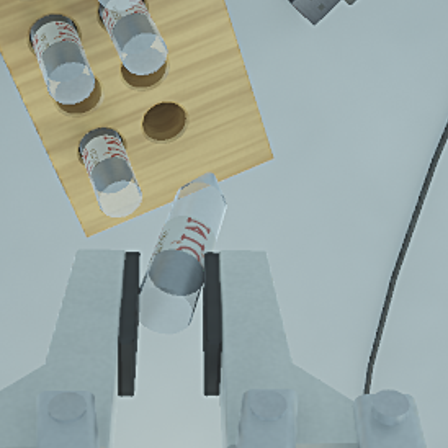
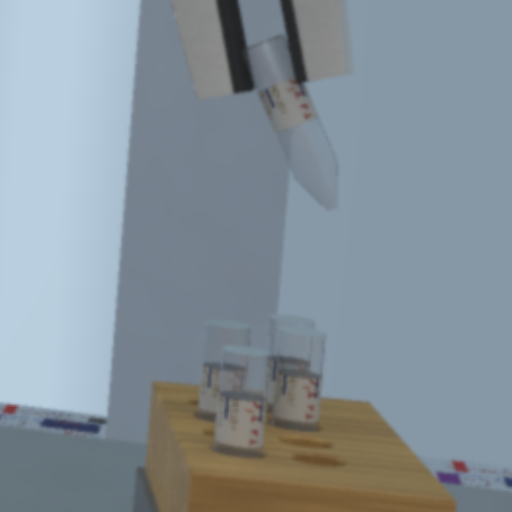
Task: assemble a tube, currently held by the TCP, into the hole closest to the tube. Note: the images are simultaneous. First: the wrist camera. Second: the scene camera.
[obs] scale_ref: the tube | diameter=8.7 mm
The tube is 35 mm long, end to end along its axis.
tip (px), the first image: (209, 177)
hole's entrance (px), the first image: (144, 68)
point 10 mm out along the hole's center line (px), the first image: (156, 92)
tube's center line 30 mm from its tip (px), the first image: (170, 290)
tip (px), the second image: (332, 208)
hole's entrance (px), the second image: (305, 441)
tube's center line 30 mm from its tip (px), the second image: (270, 64)
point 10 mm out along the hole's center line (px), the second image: (310, 390)
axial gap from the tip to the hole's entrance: 45.1 mm
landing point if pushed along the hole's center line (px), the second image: (313, 440)
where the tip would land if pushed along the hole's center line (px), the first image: (149, 57)
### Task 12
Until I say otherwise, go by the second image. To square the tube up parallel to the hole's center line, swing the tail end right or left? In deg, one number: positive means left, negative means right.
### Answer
-27
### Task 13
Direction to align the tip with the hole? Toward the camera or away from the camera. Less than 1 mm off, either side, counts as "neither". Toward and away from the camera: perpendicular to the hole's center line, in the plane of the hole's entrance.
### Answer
toward
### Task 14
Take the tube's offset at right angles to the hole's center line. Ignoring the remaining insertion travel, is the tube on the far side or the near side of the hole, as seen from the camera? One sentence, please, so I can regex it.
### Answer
It is on the far side.
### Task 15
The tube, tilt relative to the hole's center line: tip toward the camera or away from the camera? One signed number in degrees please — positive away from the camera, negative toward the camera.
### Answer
-4
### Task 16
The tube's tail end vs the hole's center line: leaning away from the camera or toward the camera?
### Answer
away
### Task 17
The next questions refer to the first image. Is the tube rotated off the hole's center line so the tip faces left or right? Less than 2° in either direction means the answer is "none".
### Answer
right
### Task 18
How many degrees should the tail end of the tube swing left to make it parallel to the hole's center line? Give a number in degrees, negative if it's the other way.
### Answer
-25
